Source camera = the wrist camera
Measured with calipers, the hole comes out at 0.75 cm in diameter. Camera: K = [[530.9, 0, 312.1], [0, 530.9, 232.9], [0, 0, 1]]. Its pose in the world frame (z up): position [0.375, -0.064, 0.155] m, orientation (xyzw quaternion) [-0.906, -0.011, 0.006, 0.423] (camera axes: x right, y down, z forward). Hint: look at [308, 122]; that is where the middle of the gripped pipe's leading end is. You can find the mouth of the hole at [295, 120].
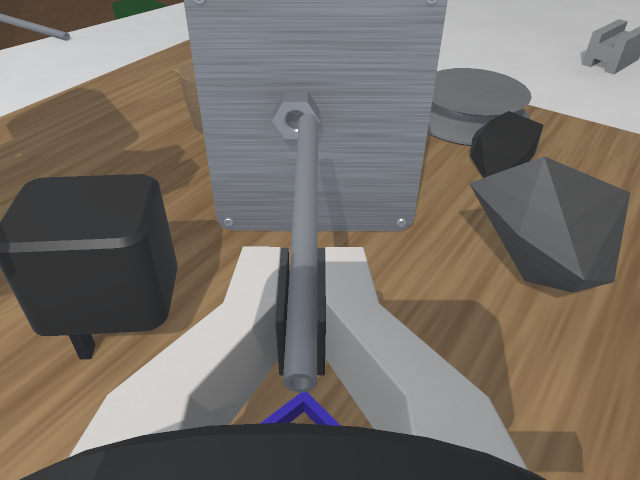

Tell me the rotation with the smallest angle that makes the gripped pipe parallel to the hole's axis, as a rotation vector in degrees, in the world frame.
[0, 0, 0]

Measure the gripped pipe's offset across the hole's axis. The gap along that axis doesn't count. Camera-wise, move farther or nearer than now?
Farther

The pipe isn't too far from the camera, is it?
No, it isn't.

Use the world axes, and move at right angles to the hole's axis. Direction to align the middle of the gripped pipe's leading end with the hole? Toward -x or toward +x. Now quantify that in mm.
5 mm -x

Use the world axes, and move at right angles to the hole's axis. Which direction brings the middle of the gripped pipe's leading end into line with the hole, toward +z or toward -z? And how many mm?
11 mm -z
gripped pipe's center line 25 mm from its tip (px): [306, 164]
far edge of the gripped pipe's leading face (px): [307, 130]
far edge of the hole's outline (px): [295, 129]
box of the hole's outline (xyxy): [285, 111, 305, 129]
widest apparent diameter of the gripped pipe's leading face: 19 px
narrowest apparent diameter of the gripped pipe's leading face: 17 px
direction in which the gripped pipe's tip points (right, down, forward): [0.01, -0.64, 0.77]
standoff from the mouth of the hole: 21 mm
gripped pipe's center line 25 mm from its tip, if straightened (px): [306, 164]
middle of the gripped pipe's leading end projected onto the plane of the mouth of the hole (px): [309, 93]
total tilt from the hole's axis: 0°
